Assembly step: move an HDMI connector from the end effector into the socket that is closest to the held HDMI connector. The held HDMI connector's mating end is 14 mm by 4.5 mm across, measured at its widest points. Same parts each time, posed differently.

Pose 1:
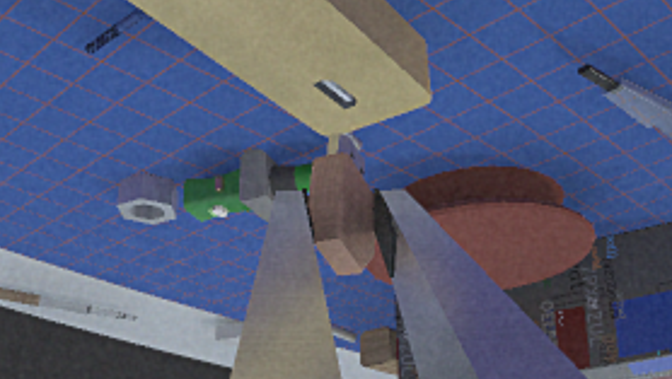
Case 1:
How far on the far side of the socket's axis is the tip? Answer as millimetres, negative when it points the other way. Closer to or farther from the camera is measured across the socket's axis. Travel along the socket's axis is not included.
-0.4
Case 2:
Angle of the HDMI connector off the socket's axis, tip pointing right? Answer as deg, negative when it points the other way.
5
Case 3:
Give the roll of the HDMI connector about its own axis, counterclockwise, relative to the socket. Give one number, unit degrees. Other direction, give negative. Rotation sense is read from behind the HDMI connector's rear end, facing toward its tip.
-10
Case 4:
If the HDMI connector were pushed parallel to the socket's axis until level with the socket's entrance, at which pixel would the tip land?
(347, 92)
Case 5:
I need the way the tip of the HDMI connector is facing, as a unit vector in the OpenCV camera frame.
[0.14, -0.75, 0.65]

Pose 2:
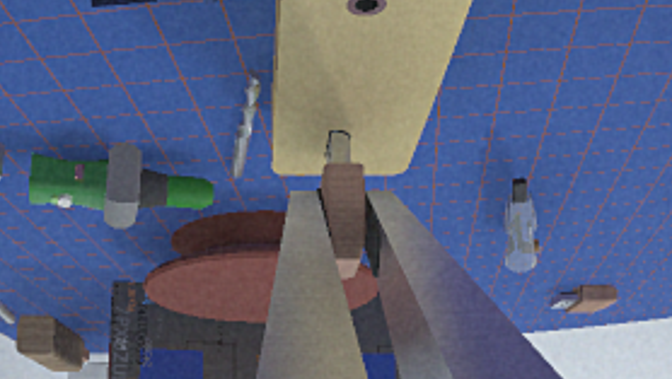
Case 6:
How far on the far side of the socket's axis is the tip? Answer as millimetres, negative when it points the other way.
0.0
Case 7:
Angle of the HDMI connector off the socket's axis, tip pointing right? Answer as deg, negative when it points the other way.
0
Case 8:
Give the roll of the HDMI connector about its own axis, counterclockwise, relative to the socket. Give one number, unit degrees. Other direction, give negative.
0
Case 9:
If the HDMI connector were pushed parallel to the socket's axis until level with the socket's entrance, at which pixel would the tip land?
(338, 144)
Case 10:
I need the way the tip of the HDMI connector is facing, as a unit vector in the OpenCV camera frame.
[0.00, -0.89, 0.45]

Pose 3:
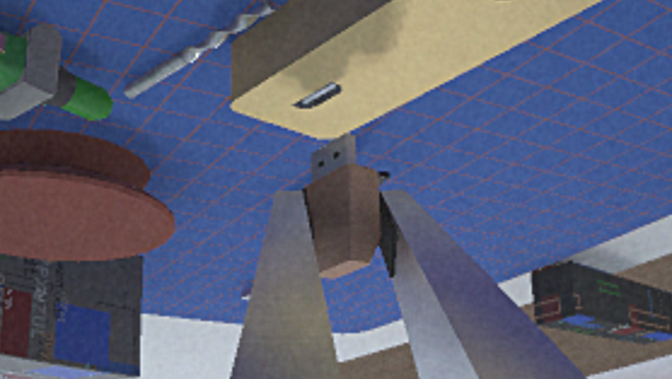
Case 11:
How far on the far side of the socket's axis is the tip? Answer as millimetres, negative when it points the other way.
2.9
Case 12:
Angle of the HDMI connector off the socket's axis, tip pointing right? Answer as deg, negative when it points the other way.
0
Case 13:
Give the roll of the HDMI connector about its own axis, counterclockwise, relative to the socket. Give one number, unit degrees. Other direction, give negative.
5
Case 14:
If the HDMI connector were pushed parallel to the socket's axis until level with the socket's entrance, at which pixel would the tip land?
(332, 102)
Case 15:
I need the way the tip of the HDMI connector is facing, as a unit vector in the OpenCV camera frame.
[-0.01, -0.91, 0.43]

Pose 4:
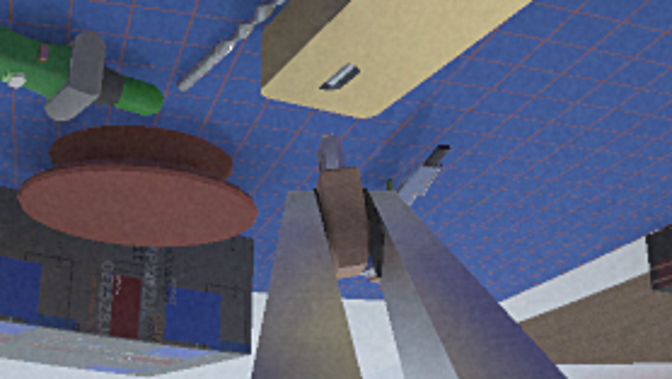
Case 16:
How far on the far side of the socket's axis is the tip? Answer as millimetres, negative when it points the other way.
-3.4
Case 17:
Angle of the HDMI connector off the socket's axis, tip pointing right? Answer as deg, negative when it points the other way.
-8
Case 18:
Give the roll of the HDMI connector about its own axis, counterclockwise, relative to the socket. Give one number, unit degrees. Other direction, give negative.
24
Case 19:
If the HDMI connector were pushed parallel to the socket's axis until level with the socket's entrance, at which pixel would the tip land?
(327, 72)
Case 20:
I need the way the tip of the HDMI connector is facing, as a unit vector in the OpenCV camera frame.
[-0.13, -0.93, 0.34]

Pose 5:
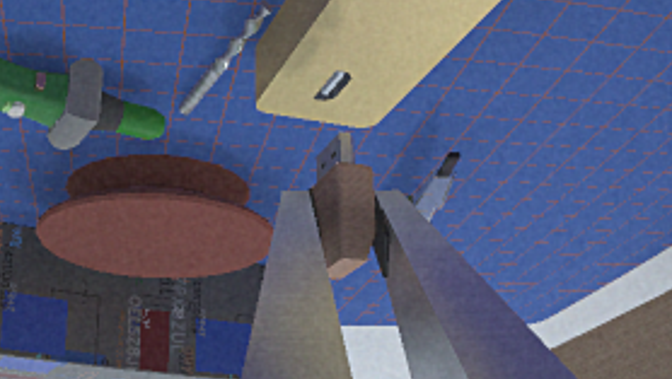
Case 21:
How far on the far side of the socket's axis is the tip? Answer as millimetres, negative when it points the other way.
-0.2
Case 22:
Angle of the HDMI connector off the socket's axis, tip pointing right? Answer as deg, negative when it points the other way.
0
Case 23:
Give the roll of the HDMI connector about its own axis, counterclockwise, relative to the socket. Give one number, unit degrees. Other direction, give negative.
0
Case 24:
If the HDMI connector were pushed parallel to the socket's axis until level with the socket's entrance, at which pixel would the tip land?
(332, 86)
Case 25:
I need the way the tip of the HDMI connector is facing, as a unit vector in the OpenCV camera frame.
[0.00, -0.89, 0.45]

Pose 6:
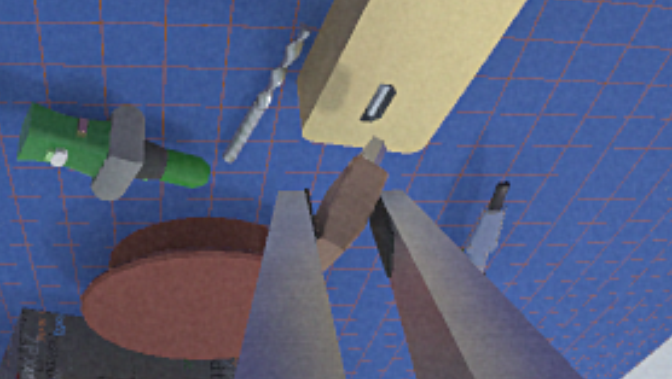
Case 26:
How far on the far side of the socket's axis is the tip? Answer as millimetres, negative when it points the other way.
3.6
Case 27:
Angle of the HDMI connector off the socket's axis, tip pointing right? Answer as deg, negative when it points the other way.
27
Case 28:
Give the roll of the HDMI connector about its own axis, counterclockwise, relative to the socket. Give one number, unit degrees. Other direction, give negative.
-2
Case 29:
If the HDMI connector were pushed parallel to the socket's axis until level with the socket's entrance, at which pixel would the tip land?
(364, 115)
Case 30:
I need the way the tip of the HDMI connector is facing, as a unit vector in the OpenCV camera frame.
[0.43, -0.72, 0.55]

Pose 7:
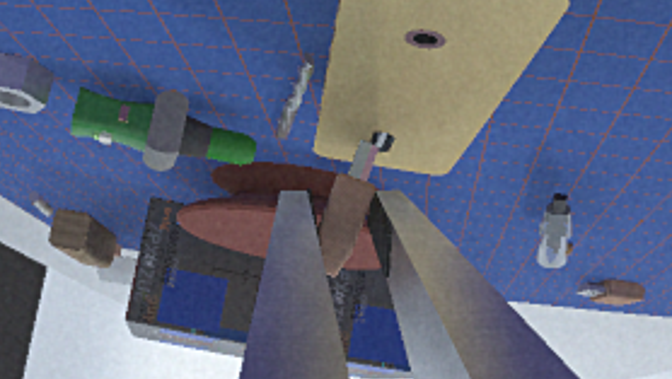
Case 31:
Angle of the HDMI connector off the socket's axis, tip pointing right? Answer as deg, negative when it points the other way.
12
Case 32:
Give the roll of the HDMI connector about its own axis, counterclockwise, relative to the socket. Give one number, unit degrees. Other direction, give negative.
0
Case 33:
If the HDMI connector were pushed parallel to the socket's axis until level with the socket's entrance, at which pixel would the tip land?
(368, 140)
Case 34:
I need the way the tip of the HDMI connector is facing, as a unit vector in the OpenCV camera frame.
[0.36, -0.92, 0.14]

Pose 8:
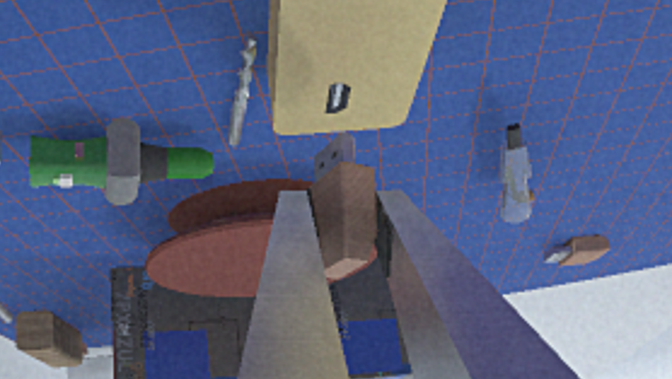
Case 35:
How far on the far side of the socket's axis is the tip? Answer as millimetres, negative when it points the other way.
2.1
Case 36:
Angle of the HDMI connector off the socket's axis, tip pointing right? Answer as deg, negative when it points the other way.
5
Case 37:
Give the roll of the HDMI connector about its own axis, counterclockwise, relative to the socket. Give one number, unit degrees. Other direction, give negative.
-23
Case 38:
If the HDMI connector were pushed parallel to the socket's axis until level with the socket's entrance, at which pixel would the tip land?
(329, 103)
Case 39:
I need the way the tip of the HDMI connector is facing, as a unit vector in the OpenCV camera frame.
[0.00, -0.89, 0.45]
